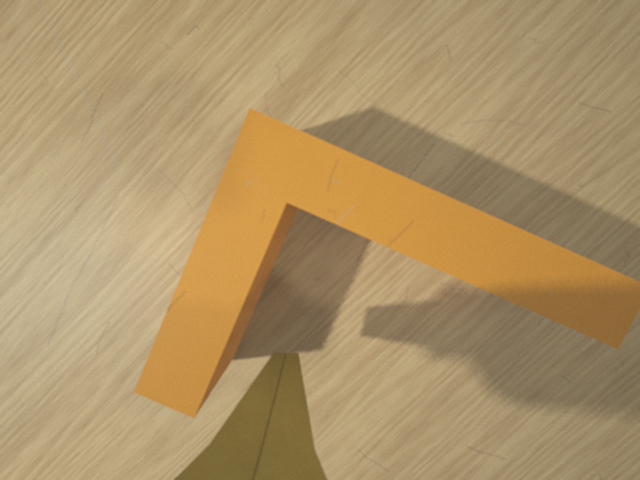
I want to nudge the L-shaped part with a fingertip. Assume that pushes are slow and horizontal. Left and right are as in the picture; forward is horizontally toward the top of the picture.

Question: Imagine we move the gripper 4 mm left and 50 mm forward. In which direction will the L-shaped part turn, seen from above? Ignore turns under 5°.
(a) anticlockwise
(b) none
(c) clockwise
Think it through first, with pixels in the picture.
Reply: The push goes from [286, 366] to [269, 190].
In the picture, it goes mostly up.
The center of mass is at [347, 249]. Projected to the push's height, it's at [349, 253].
The push's line passes left of the center of mass.
Pushing up, left of the center of mass, turns it clockwise.
Answer: c
